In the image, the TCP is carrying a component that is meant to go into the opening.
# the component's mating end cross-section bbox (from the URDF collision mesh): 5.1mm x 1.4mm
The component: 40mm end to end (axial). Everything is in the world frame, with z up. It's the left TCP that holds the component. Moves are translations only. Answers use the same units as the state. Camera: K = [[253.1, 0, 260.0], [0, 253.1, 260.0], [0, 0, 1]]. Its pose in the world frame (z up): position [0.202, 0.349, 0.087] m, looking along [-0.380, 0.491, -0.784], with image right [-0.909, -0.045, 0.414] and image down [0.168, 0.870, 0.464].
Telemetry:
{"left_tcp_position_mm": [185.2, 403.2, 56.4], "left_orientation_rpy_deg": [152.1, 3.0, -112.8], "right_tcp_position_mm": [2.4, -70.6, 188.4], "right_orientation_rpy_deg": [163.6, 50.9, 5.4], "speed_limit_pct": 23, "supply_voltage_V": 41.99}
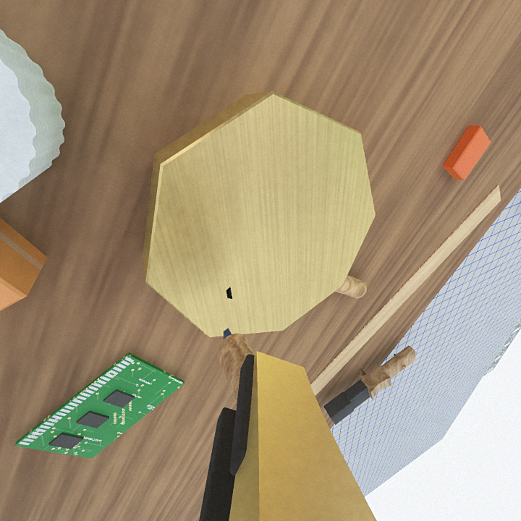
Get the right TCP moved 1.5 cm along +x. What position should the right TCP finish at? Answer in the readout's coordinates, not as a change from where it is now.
[17.4, -70.6, 188.4]
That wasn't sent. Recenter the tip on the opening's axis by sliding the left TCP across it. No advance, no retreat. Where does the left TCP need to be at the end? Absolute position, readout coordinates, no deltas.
[178.6, 401.9, 56.4]
